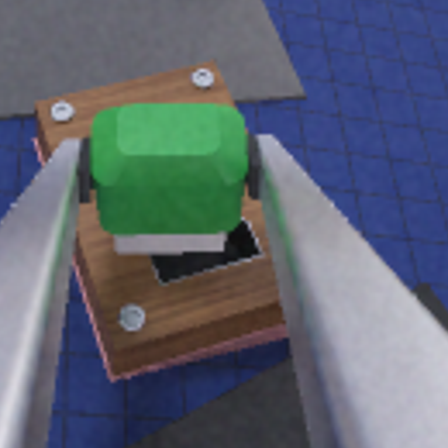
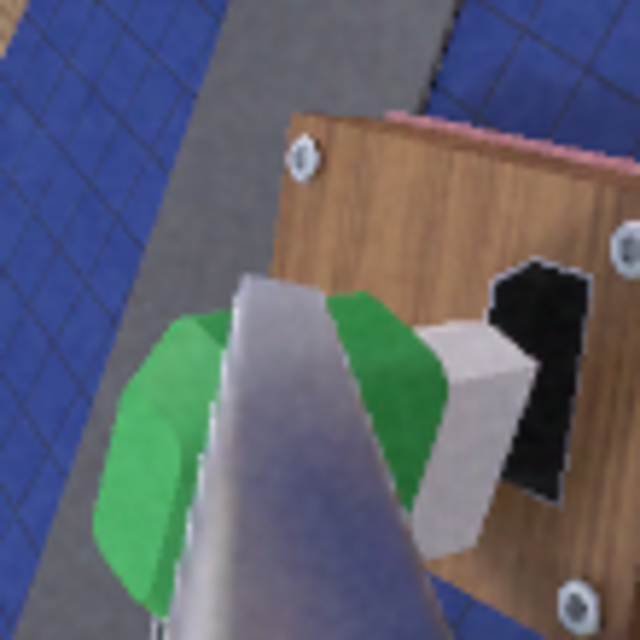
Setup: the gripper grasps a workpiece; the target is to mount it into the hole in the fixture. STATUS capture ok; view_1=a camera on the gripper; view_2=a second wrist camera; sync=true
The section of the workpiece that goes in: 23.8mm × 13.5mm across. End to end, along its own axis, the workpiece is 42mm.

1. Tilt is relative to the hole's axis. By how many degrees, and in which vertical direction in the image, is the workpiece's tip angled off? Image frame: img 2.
6° up
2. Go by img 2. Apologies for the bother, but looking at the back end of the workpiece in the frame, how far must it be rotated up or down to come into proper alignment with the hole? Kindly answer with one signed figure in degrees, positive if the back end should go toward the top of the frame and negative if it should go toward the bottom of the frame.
+6°
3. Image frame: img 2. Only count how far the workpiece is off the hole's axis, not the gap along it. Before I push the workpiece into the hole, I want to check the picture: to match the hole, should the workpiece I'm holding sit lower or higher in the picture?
higher
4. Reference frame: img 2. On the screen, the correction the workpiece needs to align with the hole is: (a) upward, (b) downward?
(a) upward
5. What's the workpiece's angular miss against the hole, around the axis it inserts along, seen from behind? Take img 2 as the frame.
18 degrees clockwise
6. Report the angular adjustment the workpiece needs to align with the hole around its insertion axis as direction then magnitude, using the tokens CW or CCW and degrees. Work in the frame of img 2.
CCW 18
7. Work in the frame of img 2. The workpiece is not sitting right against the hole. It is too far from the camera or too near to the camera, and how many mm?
Too far from the camera, by 6.3 mm.
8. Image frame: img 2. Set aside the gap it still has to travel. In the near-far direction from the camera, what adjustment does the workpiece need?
Move it nearer the camera.
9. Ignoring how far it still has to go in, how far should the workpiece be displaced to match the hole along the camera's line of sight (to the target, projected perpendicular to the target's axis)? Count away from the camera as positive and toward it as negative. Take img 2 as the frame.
-6.3 mm
